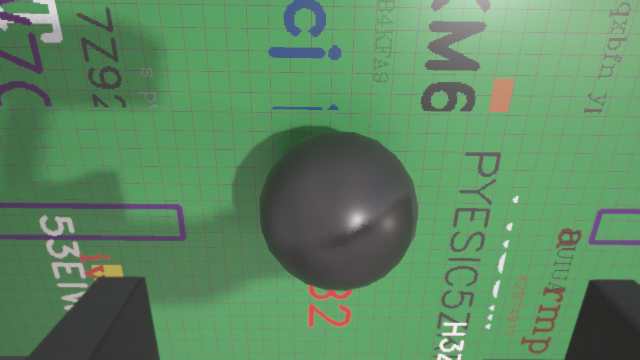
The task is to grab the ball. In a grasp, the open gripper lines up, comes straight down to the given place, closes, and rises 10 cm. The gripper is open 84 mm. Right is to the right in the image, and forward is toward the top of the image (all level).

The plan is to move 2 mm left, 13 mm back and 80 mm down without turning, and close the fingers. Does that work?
Yes.

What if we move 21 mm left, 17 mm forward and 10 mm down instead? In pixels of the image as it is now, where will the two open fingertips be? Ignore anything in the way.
[57, 224] and [465, 227]

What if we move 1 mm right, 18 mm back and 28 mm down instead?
[201, 303] and [506, 305]

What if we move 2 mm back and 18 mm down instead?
[181, 278] and [531, 281]

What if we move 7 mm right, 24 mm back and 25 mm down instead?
[224, 328] and [529, 330]

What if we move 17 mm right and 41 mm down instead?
[264, 222] and [553, 224]
